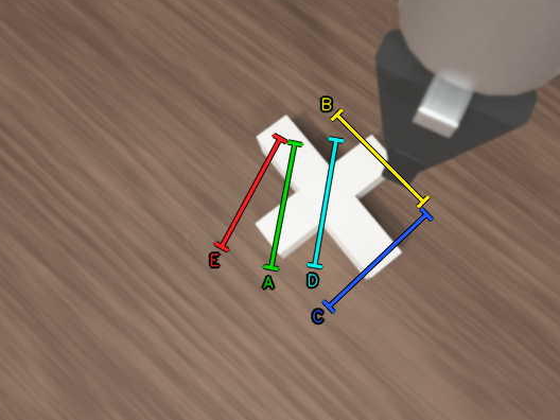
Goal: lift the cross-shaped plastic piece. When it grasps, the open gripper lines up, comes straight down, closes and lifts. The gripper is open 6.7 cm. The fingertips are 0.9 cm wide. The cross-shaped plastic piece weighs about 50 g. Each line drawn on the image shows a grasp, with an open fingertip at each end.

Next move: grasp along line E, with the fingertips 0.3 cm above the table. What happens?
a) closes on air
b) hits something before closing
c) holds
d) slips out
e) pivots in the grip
b
